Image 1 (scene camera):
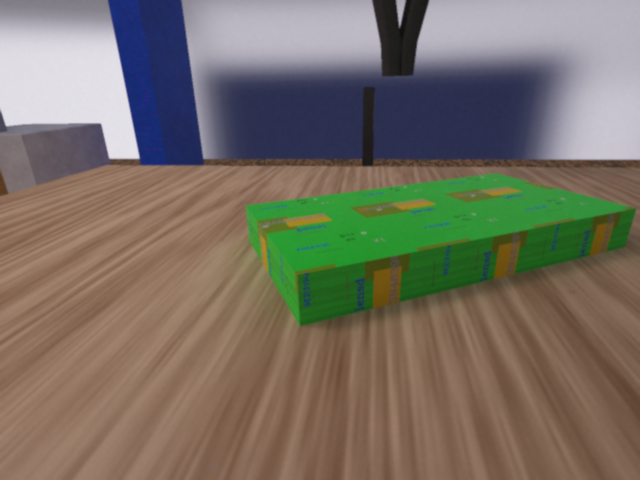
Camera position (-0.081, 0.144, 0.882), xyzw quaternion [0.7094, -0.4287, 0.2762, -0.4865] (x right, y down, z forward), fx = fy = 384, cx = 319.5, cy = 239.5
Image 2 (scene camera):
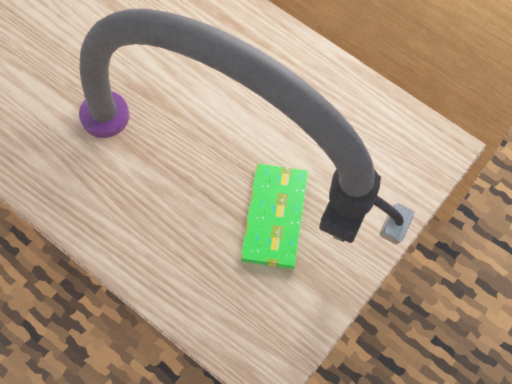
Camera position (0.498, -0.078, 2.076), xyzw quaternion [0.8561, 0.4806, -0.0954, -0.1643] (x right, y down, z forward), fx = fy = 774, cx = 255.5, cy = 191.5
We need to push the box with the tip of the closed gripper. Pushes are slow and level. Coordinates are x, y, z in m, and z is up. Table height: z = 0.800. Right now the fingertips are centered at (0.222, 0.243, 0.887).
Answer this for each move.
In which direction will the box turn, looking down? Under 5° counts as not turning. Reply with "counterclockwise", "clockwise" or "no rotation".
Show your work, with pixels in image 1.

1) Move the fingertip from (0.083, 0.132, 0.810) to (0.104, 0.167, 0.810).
Center of mass: (429, 225)
Path: (545, 271) to (463, 239)
The line of the push goes through the center of mass.
That leaves almost no lever to turn it.
Answer: no rotation
